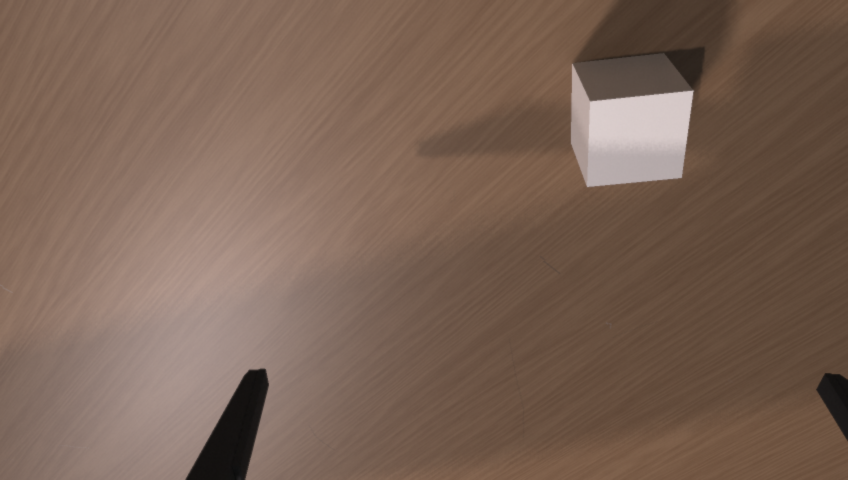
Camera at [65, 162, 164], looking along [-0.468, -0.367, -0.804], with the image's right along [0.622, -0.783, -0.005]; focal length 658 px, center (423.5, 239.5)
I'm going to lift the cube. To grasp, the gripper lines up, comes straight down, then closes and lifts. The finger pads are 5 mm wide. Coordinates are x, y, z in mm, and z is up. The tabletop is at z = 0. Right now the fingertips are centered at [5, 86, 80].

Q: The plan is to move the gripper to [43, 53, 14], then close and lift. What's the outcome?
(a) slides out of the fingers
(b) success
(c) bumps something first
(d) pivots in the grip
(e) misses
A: a

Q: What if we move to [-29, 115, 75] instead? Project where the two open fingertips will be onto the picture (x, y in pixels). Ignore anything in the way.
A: [62, 382] and [572, 386]

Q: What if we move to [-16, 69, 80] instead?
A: [287, 463] and [775, 467]
